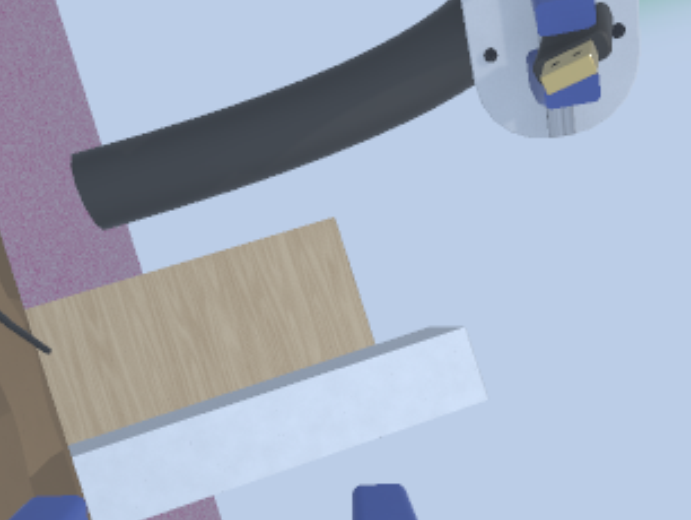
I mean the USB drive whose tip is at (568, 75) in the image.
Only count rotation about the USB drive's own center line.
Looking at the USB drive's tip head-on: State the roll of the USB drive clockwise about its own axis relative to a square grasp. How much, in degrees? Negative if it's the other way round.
-18
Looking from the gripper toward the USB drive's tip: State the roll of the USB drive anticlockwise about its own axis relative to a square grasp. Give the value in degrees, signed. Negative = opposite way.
-18
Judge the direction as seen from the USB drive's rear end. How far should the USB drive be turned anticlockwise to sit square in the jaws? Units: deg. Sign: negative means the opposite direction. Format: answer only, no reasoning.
18
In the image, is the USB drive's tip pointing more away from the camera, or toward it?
Toward
